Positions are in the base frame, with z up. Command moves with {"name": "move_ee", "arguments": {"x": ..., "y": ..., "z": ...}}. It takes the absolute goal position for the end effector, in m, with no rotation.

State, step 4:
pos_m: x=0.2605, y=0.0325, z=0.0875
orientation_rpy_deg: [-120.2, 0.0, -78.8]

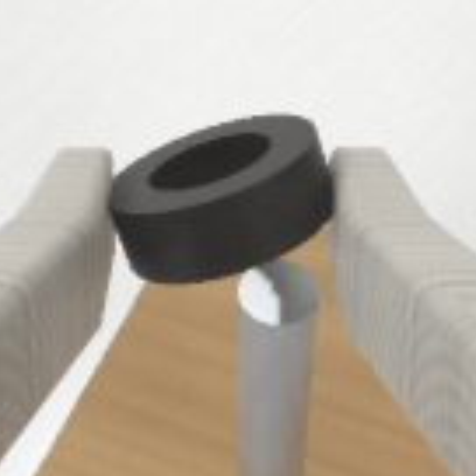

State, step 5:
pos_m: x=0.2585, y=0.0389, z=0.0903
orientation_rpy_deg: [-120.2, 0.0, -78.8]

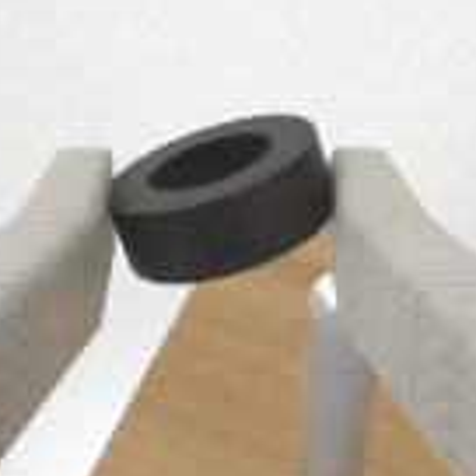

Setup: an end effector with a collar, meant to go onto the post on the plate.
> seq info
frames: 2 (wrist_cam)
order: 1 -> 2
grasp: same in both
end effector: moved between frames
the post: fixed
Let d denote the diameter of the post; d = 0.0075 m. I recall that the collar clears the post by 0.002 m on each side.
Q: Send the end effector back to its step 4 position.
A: {"name": "move_ee", "arguments": {"x": 0.2605, "y": 0.0325, "z": 0.0875}}
